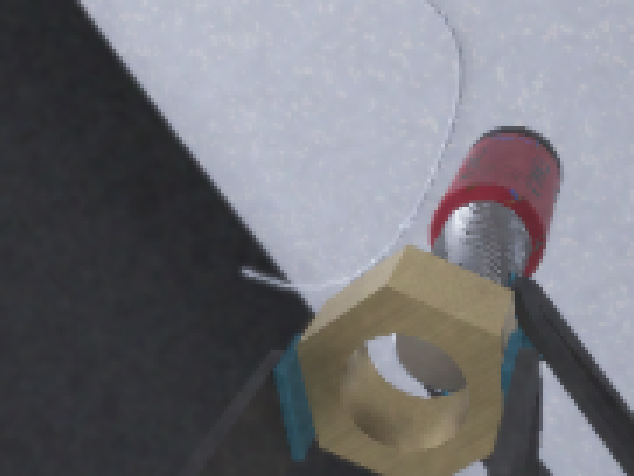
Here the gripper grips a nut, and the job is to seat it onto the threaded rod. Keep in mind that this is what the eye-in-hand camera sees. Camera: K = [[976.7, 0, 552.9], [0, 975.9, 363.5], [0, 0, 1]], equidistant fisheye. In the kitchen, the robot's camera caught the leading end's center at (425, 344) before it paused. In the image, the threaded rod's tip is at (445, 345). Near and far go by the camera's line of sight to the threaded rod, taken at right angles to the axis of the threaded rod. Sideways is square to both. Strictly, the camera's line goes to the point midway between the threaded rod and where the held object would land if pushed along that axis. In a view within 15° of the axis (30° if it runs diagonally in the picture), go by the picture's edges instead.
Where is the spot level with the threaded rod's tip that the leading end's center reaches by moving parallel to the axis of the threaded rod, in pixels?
(429, 333)
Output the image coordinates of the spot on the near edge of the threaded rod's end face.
(463, 302)
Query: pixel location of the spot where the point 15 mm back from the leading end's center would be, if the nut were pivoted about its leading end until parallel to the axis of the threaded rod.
(410, 380)
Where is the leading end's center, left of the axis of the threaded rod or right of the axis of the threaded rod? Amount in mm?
4 mm left
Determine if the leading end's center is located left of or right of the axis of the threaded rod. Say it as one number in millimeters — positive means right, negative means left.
-4
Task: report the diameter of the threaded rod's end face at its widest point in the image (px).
103
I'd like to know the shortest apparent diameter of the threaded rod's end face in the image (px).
90
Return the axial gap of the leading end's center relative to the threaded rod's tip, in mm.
5
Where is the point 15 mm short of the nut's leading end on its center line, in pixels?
(410, 380)
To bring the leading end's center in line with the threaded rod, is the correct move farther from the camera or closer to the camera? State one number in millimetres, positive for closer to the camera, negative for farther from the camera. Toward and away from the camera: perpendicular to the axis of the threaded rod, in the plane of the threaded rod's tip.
-1
